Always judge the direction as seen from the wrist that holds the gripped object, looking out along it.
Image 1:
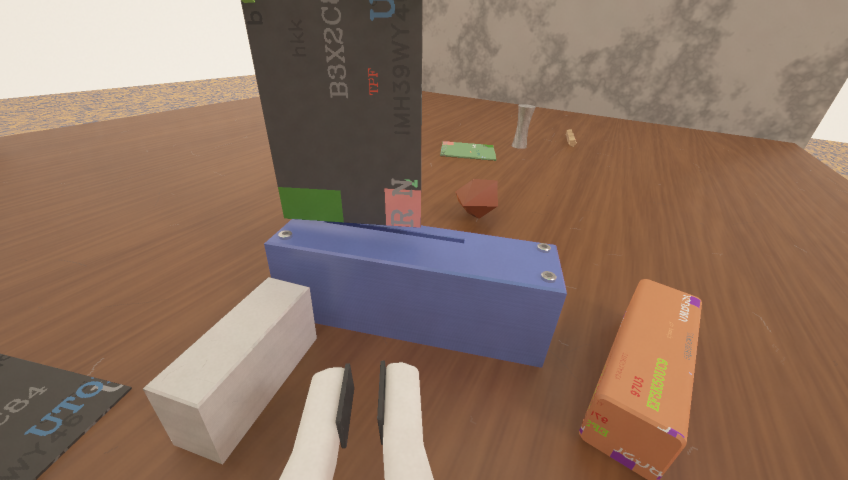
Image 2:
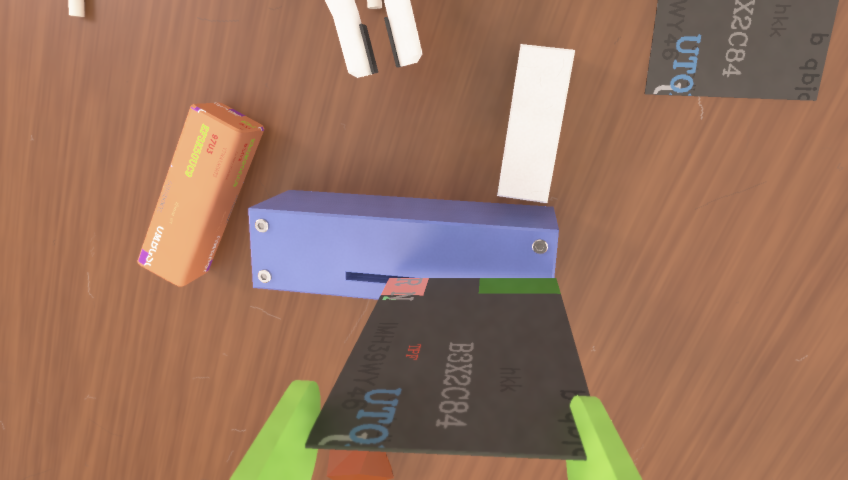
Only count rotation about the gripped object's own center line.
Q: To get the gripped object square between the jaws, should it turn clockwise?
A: yes
